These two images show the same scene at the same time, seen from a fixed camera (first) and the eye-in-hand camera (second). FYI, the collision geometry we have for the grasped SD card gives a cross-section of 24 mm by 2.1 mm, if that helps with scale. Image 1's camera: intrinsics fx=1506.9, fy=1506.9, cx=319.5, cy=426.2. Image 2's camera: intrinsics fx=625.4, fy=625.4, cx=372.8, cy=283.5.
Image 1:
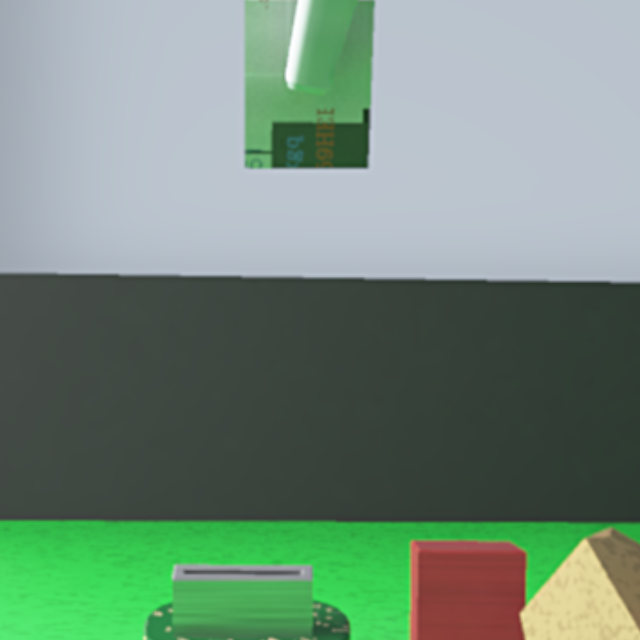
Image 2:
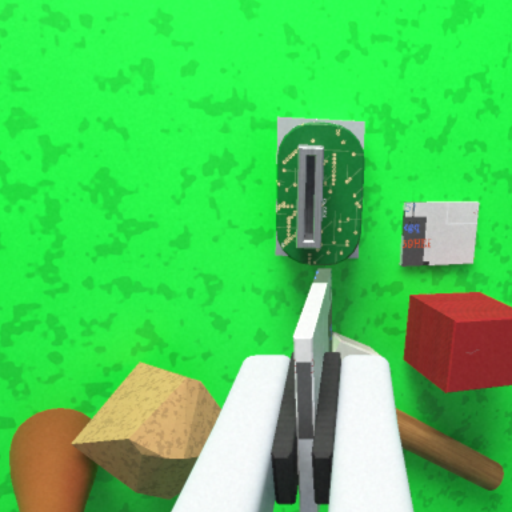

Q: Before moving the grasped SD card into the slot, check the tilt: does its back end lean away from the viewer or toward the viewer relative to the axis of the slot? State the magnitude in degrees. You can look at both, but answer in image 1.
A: Toward, 6 deg

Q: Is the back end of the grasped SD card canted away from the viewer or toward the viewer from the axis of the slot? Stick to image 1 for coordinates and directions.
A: Toward

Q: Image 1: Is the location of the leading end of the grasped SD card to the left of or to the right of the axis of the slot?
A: Right

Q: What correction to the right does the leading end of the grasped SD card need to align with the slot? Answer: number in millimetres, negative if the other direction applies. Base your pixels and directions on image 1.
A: -12.3

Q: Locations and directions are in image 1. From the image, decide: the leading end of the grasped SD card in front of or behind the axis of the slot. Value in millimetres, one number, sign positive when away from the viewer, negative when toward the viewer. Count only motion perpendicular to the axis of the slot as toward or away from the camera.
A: 3.0

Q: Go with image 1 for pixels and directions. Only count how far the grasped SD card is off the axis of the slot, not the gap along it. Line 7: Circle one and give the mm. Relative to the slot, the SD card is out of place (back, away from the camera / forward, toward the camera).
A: Back, away from the camera, 3.0 mm

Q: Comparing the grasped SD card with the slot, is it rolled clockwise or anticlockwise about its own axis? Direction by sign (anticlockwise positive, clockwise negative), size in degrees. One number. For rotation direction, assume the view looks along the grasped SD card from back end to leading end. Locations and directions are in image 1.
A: 3
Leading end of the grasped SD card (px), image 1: [306, 167]
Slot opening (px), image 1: [243, 571]
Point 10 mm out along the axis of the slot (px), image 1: [243, 527]
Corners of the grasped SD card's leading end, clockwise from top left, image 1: [244, 165], [367, 166], [368, 169], [244, 168]
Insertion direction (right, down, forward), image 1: [-0.02, 0.95, 0.32]
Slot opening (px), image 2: [309, 199]
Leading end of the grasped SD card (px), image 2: [326, 339]
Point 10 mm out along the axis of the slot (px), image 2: [309, 203]
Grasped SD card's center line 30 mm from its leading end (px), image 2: [307, 427]
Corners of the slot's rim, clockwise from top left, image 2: [306, 155], [315, 156], [312, 241], [304, 240]
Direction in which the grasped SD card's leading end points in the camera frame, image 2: [0.00, -0.26, 0.97]
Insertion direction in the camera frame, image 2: [-0.10, -0.26, 0.96]
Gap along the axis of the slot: 84.0 mm
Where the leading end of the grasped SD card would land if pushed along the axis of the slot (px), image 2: [319, 241]
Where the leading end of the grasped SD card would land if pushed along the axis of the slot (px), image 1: [301, 565]

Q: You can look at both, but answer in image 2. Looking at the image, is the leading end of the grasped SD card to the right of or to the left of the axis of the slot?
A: Right

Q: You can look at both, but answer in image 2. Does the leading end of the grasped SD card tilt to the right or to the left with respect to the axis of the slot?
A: Right

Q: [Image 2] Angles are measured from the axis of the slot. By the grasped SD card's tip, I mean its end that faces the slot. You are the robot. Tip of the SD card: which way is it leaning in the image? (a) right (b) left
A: a

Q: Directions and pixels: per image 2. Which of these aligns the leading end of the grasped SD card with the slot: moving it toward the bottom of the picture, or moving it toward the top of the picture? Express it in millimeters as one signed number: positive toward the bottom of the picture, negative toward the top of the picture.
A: -12.4
